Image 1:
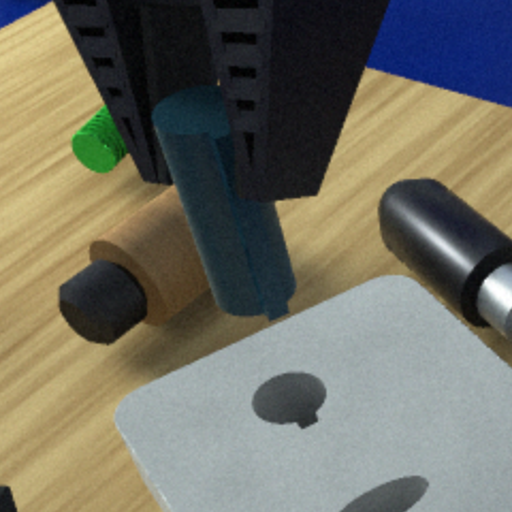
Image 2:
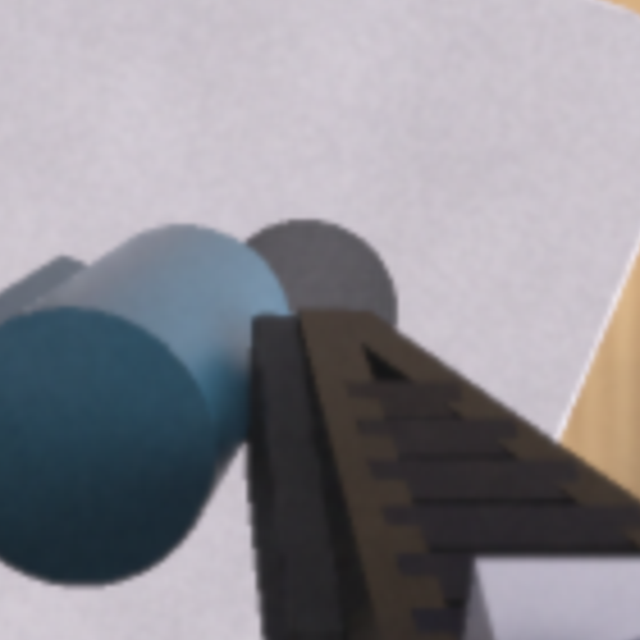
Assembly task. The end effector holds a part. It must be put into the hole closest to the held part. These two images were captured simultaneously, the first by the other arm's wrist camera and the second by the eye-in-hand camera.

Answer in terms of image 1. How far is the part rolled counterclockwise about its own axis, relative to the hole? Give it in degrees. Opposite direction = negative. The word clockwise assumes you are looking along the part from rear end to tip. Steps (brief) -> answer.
Across its tip, its midline runs from (218, 306) to (291, 274)
Matched to the hole, that would run from (218, 306) to (291, 274)
So it's rolled about 0°
Answer: 0
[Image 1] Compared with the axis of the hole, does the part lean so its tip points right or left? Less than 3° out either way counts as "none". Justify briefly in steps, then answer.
Tip at (255, 290)
30 mm back along its center line: (202, 117)
If it were straight, that would be at (202, 117)
The difference has a component of 0.2 px right
At about 7.37 px/mm, that's 0.2 / 7.37 = 0.0 mm
Its rear end leans asin(0.0 / 30) = 0° that way
Answer: none
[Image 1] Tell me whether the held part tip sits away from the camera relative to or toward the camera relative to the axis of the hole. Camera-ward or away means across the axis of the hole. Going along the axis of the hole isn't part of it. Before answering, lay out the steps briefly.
Tip at (255, 290), hole at (289, 397)
Gap along the axis ≈ 29.0 mm
Pushed straight in, it lands at (295, 417)
Its miss has a component of 21.2 px toward the camera
Scale that way ≈ 3.72 px/mm
Offset = 21.2 / 3.72 = 5.7 mm
Answer: Toward
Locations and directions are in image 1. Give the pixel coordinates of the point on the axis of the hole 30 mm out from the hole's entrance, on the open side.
(248, 264)
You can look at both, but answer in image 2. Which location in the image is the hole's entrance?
(305, 310)
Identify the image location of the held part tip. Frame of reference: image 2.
(183, 330)
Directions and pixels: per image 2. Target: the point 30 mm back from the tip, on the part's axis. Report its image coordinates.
(79, 442)
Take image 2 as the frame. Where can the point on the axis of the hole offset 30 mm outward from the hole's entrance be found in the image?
(257, 390)
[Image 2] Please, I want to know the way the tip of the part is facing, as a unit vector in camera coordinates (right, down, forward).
[0.20, -0.17, 0.97]
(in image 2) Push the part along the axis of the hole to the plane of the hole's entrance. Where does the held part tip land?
(244, 264)
